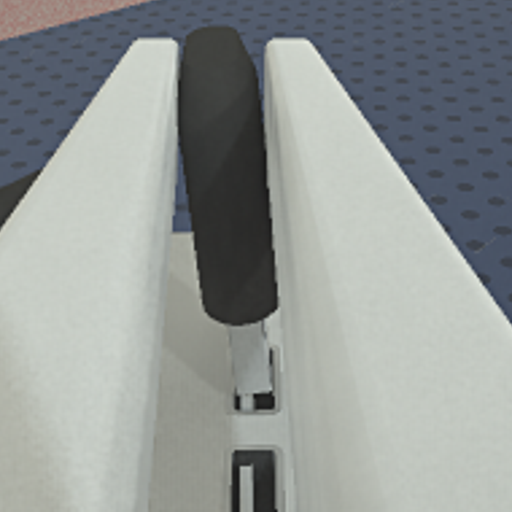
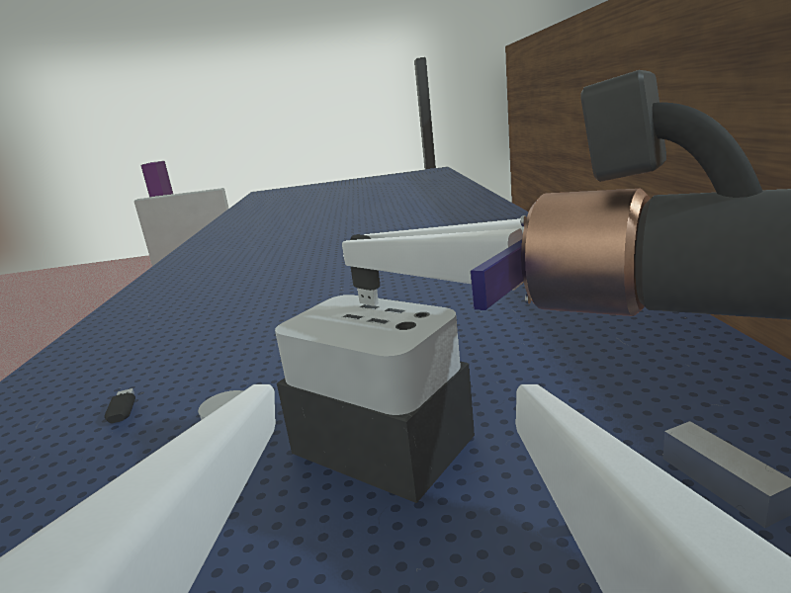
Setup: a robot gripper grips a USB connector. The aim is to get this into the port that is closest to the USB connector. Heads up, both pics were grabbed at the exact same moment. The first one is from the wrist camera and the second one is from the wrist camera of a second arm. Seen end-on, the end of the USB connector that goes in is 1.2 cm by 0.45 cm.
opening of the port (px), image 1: (253, 378)
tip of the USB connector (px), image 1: (252, 361)
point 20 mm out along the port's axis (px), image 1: (248, 235)
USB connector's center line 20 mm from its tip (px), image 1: (234, 225)
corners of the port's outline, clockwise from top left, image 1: (235, 348), (273, 347), (274, 410), (233, 411)
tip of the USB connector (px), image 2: (369, 303)
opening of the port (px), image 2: (369, 307)
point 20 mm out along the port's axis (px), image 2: (365, 276)
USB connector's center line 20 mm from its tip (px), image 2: (365, 274)
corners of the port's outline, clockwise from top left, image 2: (359, 307), (364, 304), (379, 306), (374, 309)
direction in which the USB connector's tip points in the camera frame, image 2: [0.09, 0.89, 0.44]
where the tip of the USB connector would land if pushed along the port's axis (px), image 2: (369, 307)
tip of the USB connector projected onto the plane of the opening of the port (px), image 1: (253, 379)
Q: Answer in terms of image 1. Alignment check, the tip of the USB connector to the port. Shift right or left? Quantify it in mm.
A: 0 mm
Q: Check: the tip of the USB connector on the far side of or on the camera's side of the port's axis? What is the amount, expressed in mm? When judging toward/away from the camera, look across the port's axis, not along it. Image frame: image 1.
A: 0 mm
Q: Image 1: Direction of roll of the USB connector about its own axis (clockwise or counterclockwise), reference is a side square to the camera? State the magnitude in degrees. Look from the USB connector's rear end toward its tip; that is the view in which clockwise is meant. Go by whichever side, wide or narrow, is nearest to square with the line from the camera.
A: 3.2° clockwise
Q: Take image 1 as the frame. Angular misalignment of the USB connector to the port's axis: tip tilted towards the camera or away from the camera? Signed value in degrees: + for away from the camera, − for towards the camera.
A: 4.5
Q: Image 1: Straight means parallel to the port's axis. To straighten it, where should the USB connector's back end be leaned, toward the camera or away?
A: It should be leaned away from the camera.
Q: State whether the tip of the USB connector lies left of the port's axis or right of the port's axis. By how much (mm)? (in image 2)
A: 0 mm
